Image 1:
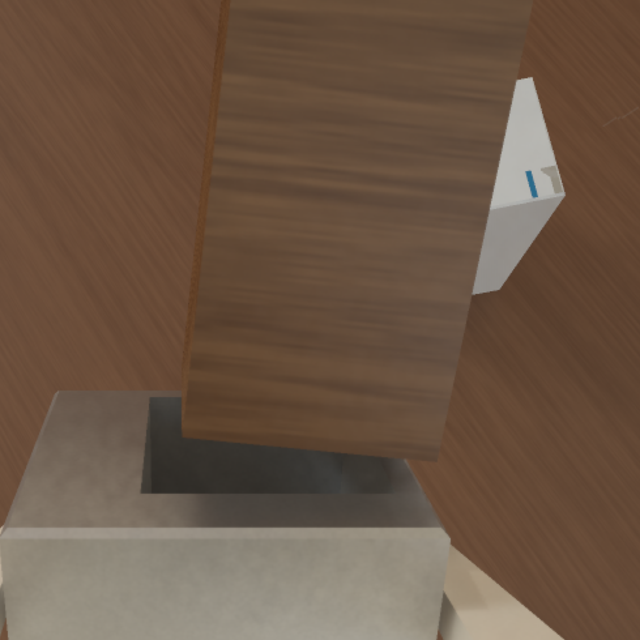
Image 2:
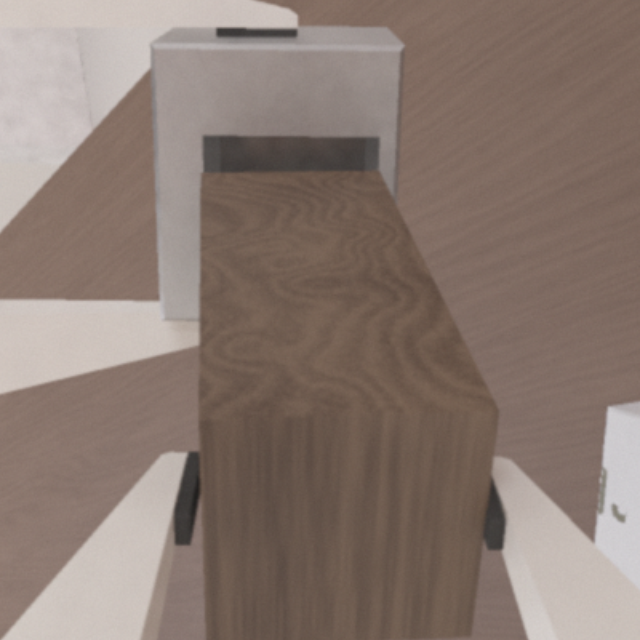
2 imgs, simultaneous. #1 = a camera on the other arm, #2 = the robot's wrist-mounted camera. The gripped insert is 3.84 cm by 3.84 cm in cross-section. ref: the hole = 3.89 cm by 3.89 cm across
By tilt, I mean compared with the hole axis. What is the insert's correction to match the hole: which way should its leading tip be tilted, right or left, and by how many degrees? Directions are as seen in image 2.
Right, 5 degrees
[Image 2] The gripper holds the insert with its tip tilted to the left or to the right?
The tip is tilted to the left.
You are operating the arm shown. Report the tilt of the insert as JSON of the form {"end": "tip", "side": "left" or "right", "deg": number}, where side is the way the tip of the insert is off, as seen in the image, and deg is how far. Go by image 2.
{"end": "tip", "side": "left", "deg": 5}
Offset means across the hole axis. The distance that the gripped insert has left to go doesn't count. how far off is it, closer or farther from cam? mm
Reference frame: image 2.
farther, 6 mm
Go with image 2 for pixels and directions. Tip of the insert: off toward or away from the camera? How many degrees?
Toward, 6°
